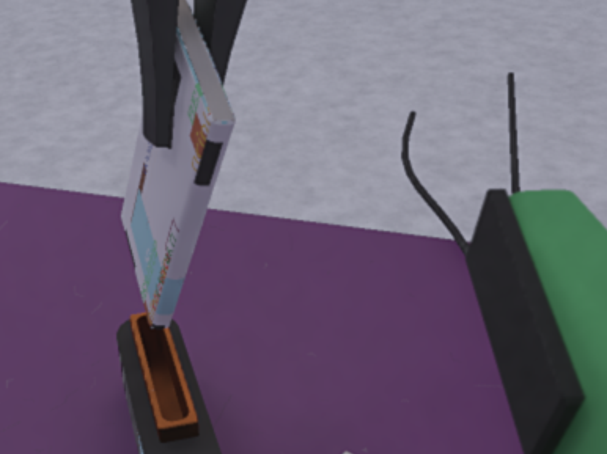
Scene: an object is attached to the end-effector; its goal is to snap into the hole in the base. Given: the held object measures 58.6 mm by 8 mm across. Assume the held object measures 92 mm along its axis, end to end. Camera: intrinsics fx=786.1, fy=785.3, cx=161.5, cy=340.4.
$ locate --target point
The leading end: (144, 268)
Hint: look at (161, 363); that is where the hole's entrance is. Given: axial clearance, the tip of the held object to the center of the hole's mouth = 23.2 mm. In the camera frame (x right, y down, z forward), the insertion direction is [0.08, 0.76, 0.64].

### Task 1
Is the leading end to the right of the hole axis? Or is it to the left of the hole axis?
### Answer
left

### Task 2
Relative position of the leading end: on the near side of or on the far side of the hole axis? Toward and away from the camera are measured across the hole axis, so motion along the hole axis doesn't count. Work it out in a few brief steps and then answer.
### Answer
Leading end at (144, 268), hole at (161, 363)
Gap along the axis ≈ 23.2 mm
Pushed straight in, it lands at (149, 316)
Its miss has a component of 48.1 px to the far side
Scale that way ≈ 1.67 px/mm
Offset = 48.1 / 1.67 = 28.8 mm
=> far side

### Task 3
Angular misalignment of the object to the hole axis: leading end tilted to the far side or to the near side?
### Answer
far side

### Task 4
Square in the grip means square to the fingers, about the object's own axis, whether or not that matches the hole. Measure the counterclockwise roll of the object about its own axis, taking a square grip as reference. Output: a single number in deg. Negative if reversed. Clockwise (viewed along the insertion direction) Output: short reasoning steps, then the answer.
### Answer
Across its leading end, its midline runs from (136, 268) to (152, 267)
Square in the fingers, that would run from (136, 268) to (152, 267)
So it's rolled about 0°
=> 0

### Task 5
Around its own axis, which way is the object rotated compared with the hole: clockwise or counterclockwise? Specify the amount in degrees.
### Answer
counterclockwise, 3°

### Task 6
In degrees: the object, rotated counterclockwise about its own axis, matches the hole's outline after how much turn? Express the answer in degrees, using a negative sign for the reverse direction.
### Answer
-3

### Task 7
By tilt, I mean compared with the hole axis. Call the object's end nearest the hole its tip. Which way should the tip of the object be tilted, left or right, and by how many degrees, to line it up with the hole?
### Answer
Right, 14 degrees

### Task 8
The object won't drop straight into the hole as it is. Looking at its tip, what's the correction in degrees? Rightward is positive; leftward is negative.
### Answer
+14°

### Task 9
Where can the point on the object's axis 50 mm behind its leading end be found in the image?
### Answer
(170, 167)

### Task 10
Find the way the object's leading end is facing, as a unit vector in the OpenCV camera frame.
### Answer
[-0.19, 0.59, 0.79]

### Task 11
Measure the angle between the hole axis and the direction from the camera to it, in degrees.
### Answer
48°

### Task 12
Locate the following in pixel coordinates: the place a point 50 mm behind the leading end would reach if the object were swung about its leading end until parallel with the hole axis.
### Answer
(130, 145)
